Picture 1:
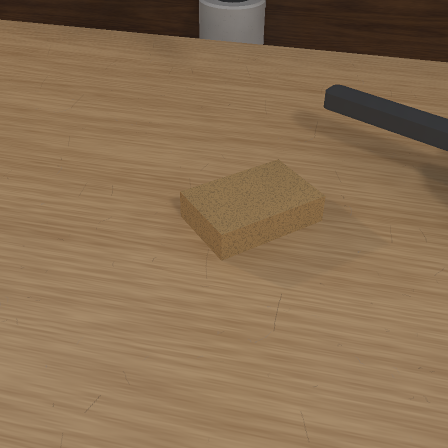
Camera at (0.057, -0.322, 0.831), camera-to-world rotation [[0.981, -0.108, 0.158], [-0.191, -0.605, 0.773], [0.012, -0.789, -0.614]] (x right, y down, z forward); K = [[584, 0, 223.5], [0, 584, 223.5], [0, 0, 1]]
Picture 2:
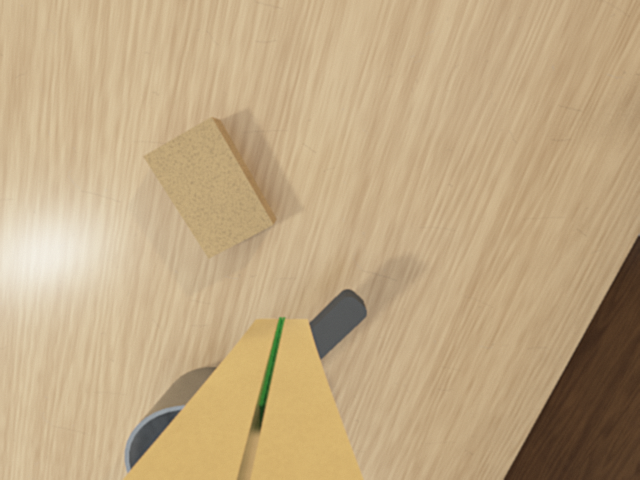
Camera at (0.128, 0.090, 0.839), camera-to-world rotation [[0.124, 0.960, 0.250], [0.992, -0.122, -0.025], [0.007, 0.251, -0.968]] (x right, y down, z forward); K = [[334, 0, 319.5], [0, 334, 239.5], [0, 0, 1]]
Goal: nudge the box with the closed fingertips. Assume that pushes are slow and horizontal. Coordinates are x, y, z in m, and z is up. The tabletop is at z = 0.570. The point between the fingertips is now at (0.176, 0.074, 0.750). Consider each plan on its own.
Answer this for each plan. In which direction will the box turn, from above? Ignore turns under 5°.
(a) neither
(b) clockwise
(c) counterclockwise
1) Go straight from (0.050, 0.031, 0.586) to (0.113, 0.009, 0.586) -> a
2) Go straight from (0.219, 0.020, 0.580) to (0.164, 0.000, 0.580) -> b
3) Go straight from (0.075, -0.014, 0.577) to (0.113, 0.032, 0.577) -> b
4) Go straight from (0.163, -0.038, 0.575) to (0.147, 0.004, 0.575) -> a
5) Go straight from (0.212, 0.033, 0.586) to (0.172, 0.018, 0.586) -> a
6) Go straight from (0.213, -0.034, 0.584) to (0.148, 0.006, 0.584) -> c
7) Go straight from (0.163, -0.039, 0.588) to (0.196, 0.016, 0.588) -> c
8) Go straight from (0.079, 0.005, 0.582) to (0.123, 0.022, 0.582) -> b
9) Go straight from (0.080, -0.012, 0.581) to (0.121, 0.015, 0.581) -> b
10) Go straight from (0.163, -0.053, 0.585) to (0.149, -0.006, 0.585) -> a
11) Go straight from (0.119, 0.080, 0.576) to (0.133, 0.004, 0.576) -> c
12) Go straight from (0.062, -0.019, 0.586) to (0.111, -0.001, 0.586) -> a
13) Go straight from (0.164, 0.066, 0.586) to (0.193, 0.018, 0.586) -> b
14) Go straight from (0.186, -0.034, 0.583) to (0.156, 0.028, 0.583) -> c
